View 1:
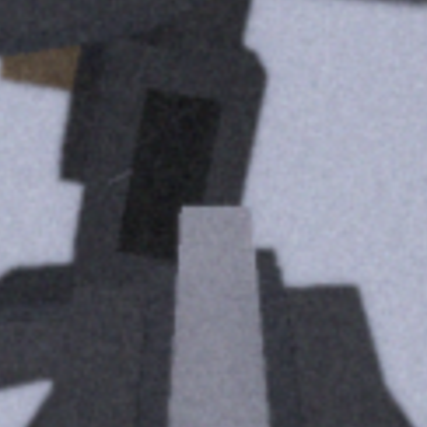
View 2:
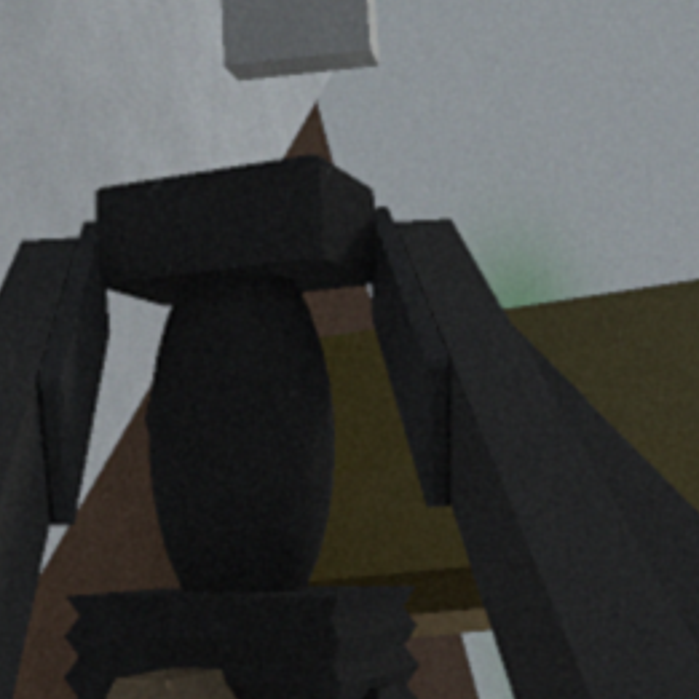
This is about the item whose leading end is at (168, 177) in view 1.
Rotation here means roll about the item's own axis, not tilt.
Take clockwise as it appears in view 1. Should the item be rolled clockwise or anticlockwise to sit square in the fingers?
Anticlockwise

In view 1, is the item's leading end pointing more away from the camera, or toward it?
Toward
